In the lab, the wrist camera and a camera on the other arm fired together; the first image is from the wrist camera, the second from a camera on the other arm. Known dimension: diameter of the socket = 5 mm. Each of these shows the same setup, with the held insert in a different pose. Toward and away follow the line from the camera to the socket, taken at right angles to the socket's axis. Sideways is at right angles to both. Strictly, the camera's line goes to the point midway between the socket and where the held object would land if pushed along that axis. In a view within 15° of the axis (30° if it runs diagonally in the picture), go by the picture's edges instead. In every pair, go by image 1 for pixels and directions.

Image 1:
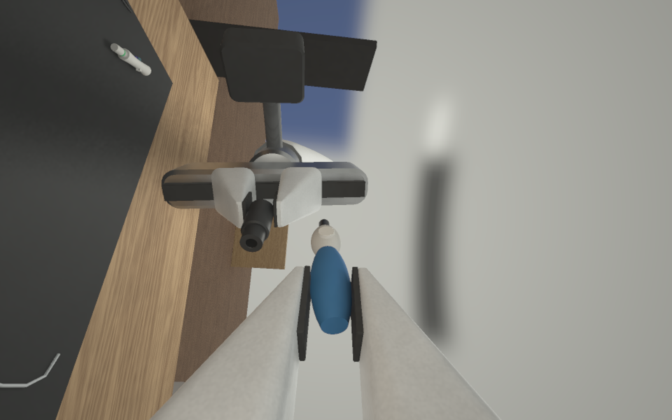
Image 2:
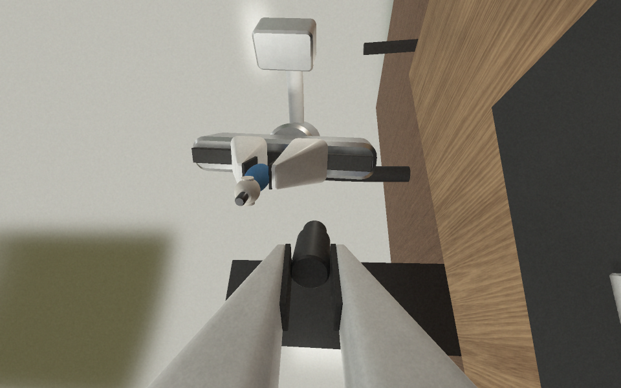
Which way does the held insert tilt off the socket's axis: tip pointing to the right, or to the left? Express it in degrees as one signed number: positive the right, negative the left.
-2.6
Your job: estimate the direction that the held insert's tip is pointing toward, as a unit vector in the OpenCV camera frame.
[-0.09, -0.54, 0.84]
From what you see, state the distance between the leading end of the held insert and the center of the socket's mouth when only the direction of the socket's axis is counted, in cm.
0.02

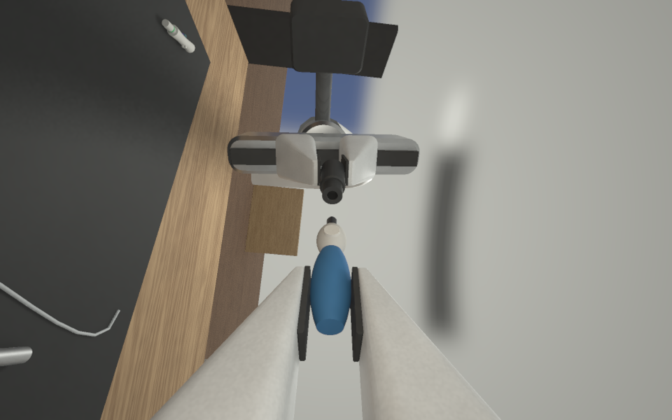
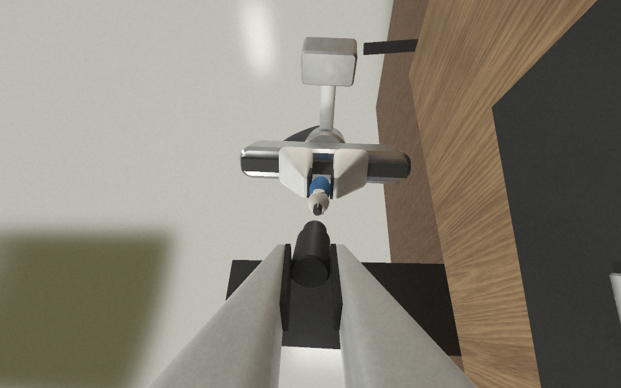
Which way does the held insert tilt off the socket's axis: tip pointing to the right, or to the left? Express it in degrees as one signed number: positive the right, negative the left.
0.0
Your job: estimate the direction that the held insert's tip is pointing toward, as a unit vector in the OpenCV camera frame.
[0.00, -0.57, 0.82]
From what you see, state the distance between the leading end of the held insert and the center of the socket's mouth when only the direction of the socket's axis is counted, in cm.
1.91

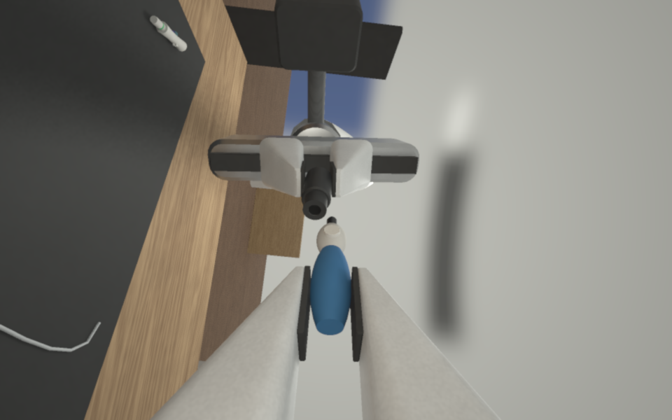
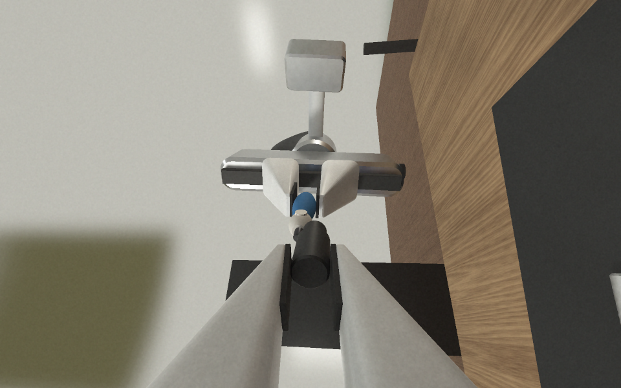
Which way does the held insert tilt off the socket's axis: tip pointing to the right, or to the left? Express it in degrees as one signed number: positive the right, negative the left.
-0.9
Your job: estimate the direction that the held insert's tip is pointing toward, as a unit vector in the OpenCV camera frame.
[0.00, -0.57, 0.82]
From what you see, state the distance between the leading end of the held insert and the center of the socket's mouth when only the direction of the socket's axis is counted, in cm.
0.02

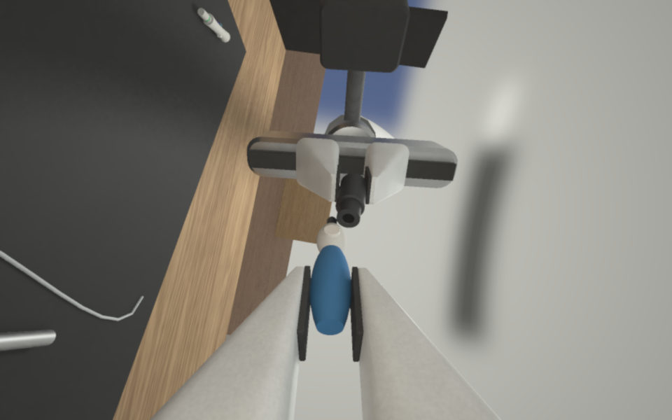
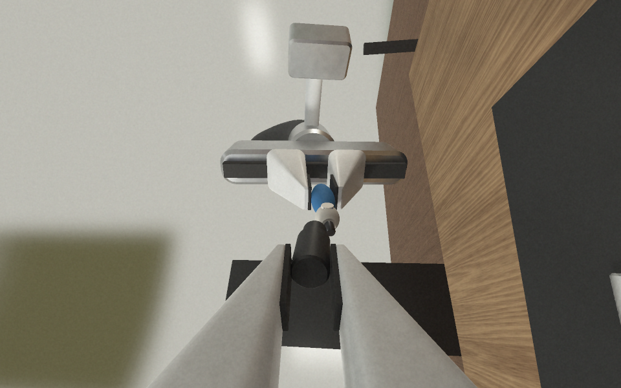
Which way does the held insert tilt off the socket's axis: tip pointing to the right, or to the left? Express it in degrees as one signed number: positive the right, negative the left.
-7.2
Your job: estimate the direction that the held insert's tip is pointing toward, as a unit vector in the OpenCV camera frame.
[0.00, -0.57, 0.82]
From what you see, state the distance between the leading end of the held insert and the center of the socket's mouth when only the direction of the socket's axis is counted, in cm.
0.07

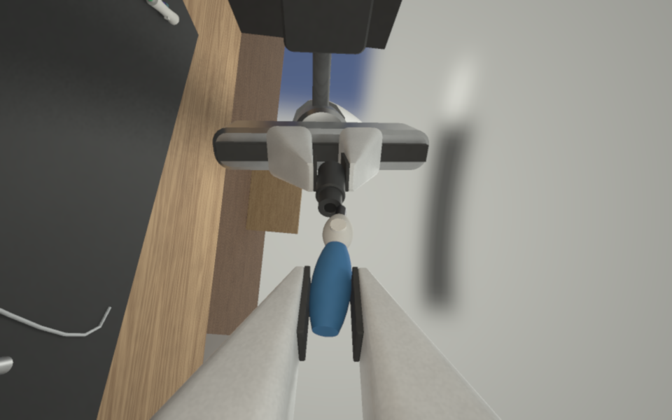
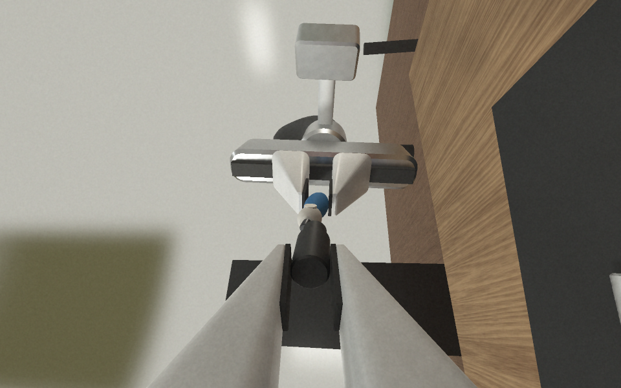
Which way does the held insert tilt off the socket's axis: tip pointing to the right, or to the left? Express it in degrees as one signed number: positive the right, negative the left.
6.0
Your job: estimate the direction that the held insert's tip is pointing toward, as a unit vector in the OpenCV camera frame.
[0.11, -0.71, 0.70]
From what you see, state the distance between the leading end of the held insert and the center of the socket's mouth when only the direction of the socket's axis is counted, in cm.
0.04

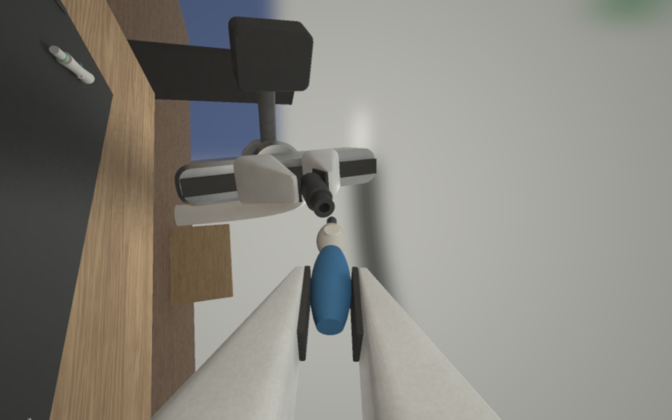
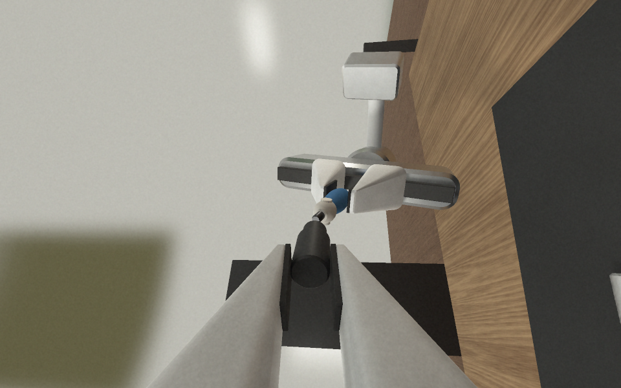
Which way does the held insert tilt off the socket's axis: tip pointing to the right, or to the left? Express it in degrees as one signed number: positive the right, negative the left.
18.1
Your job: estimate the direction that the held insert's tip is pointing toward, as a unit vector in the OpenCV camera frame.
[0.00, -0.57, 0.82]
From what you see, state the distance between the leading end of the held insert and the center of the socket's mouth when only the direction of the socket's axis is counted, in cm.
1.05
